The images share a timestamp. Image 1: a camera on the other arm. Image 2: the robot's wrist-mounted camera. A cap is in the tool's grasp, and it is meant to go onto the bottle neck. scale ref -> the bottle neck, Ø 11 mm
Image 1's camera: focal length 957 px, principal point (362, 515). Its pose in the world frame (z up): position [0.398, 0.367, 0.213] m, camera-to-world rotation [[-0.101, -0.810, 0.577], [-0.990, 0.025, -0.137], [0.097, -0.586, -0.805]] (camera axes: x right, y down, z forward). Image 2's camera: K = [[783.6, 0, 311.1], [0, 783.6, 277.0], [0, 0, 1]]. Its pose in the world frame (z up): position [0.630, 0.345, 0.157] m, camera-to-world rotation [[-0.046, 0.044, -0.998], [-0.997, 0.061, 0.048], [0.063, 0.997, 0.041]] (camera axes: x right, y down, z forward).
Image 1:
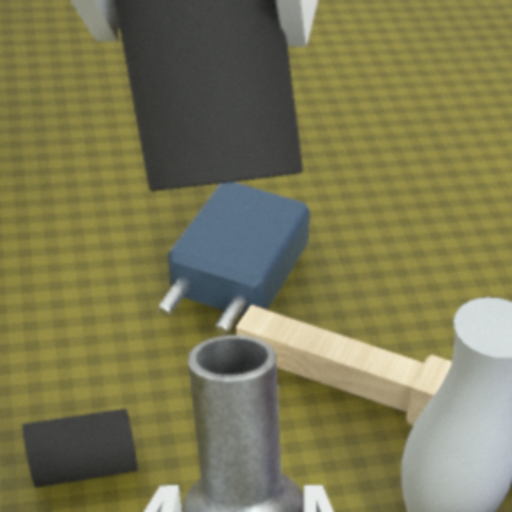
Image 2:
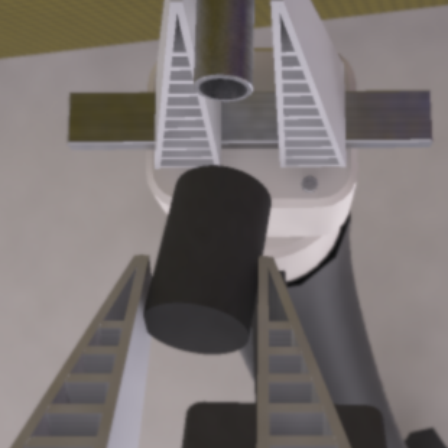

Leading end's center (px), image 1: (226, 182)
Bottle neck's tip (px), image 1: (232, 356)
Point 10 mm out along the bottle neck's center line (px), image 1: (226, 282)
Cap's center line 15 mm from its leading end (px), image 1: (204, 34)
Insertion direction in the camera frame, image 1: [-0.02, 0.77, 0.64]
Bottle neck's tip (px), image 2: (223, 89)
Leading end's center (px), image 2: (223, 195)
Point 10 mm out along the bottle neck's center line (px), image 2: (221, 140)
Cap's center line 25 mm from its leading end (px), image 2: (197, 318)
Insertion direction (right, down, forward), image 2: [0.00, -0.98, 0.21]
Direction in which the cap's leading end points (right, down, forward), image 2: [0.11, -0.85, 0.52]
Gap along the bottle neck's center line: 21.2 mm
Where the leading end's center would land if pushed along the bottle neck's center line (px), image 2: (226, 85)
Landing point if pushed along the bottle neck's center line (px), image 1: (239, 349)
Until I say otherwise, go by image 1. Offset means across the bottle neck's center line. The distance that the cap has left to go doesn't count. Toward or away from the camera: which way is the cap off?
Away from the camera
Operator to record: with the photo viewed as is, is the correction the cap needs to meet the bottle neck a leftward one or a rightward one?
Leftward
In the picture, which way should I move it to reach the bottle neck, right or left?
left
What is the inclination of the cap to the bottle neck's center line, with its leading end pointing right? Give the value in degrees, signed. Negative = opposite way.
5
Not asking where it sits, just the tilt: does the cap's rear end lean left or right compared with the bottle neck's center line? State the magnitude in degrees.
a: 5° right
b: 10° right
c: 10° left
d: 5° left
d
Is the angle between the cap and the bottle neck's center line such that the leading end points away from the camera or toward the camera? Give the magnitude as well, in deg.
Toward, 20°
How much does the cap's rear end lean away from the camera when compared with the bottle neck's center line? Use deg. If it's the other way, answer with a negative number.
20
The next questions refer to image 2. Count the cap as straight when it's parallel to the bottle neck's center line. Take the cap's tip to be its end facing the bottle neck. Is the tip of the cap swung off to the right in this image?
Yes.
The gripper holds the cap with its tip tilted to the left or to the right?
The tip is tilted to the right.
